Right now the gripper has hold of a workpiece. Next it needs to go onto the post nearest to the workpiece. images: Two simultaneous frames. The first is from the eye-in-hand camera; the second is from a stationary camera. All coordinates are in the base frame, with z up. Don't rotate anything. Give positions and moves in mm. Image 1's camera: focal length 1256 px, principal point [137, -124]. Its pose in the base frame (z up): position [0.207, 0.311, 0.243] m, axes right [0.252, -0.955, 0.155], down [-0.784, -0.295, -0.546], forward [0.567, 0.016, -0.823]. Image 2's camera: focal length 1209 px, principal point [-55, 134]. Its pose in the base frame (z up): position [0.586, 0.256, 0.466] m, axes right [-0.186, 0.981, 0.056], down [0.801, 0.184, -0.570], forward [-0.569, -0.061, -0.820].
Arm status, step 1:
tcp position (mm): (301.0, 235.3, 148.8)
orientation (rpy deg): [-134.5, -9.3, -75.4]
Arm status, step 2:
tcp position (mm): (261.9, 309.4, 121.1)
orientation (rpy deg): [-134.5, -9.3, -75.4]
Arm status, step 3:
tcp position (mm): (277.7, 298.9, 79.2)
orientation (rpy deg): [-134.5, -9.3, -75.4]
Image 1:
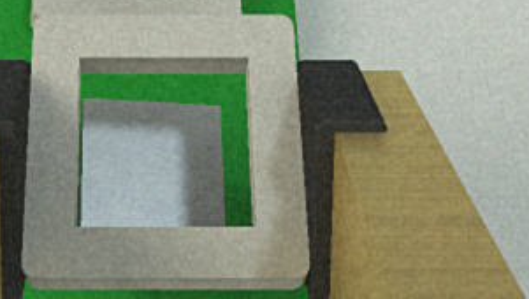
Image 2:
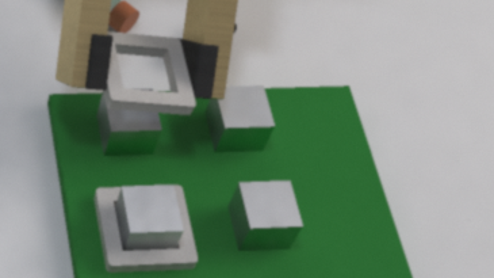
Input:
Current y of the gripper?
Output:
298.9 mm
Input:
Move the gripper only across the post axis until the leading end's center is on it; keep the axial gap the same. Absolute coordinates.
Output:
(282.0, 298.7, 79.2)
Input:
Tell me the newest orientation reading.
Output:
[-134.5, -9.3, -75.4]
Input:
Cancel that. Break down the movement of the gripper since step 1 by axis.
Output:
(-23.3, 63.6, -69.6)
